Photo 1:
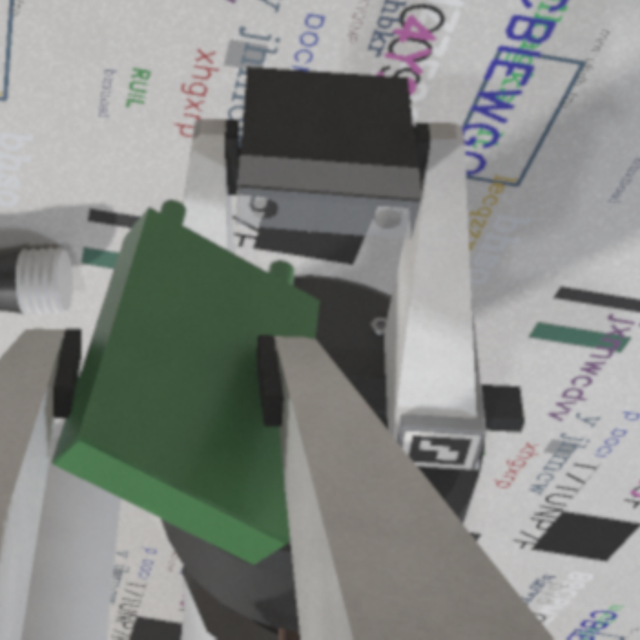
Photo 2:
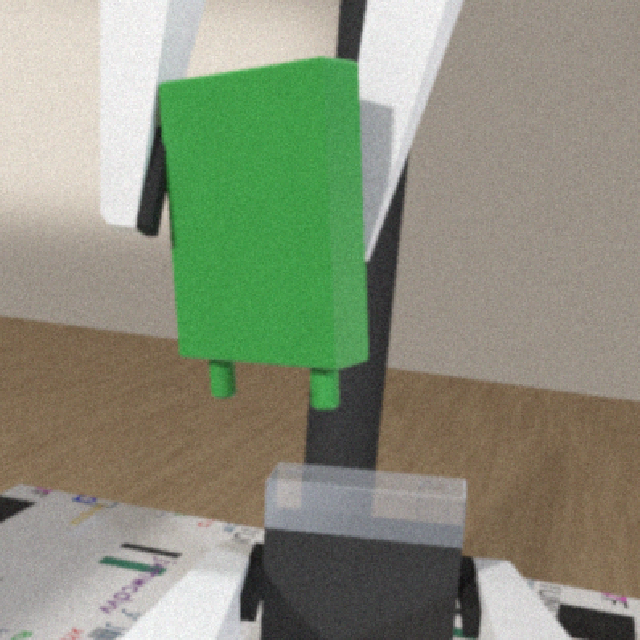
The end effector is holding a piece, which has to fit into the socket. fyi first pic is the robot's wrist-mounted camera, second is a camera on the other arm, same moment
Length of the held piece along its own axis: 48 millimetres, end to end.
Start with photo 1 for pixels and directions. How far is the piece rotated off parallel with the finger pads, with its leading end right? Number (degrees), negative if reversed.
10

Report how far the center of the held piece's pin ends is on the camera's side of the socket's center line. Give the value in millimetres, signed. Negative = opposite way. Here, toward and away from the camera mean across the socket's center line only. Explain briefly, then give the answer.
Photo 1: leading end at (228, 236), socket at (325, 213)
Photo 2: leading end at (272, 402), socket at (368, 478)
Let g be the gap along the axis, d the offset away from photo 1's camera, and s the offset to the right in photo 1
s ≈ -15.2 mm
In photo 1 it looks 3.4 mm out along the axis: 0.7 g + 0.71 d + 0.04 s = 3.4
In photo 2 it looks 10.5 mm out along the axis: 0.95 g - 0.31 d = 10.5
Solving: g = 9.8 mm, d = -4.0 mm
Answer: 4.0

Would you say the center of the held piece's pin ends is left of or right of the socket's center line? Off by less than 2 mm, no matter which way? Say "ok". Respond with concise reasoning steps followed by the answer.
Leading end at (228, 236), socket at (325, 213)
Gap along the axis ≈ 9.8 mm
Pushed straight in, it lands at (232, 193)
Its miss has a component of 94.3 px left
Scale that way ≈ 6.2 px/mm
Offset = 94.3 / 6.2 = 15.2 mm
Answer: left

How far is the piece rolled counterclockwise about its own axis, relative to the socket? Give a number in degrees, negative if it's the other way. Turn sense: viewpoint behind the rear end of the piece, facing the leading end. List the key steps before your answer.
Across its leading end, its midline runs from (163, 200) to (292, 272)
Matched to the socket, that would run from (154, 225) to (305, 248)
So it's rolled about 28° clockwise
Answer: -28

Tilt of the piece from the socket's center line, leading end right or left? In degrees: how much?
right, 6 degrees

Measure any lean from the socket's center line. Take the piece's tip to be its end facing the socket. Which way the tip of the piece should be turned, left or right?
It should be turned to the left.

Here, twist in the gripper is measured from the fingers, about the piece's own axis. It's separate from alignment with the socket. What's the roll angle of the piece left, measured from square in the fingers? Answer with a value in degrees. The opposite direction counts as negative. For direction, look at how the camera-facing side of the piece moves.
-28
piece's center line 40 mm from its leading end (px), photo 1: (181, 452)
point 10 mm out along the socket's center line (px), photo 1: (326, 258)
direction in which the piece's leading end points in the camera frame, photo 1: [0.22, -0.65, 0.72]
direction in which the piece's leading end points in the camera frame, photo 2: [0.05, 0.98, 0.21]
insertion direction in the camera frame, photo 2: [-0.05, 0.97, 0.24]
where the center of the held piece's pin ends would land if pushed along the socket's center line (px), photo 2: (270, 463)

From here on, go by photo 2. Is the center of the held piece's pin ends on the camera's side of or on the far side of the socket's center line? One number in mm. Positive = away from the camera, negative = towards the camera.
4.8

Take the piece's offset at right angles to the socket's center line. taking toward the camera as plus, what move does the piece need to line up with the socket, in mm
+4.8 mm

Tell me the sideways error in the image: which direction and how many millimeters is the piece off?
Left, 14.9 mm

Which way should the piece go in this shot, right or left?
It should go right.
